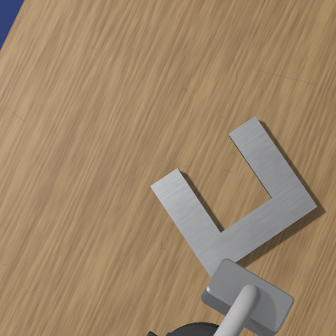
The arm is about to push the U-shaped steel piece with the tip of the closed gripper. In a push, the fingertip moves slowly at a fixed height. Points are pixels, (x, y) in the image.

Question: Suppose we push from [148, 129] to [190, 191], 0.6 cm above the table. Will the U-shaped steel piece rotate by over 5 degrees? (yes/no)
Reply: yes
